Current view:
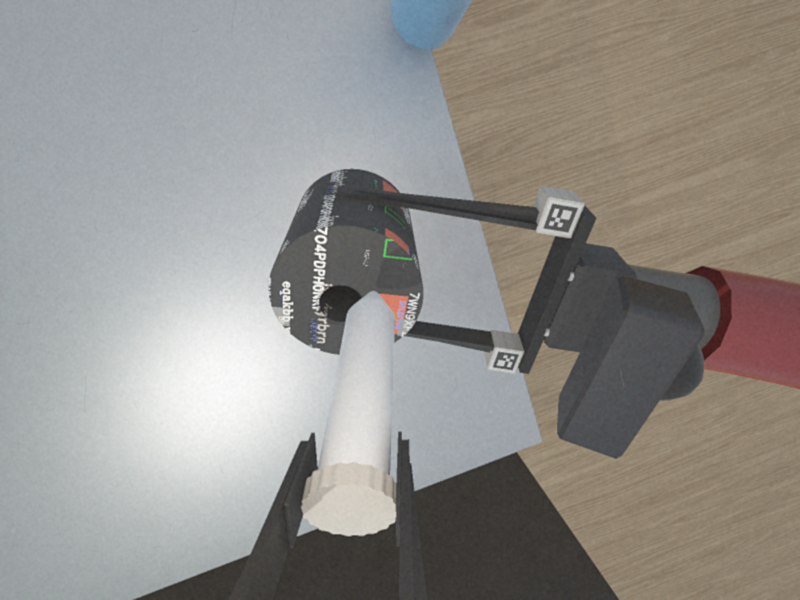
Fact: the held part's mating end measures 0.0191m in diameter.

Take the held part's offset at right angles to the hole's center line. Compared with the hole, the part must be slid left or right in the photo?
Left
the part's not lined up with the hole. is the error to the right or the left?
to the right
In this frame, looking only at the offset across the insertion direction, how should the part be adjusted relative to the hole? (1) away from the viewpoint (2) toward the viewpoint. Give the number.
1
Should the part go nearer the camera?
No
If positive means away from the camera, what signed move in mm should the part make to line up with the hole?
+10 mm
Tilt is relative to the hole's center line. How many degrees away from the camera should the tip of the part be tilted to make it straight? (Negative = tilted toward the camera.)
2°
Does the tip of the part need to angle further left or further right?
Further left
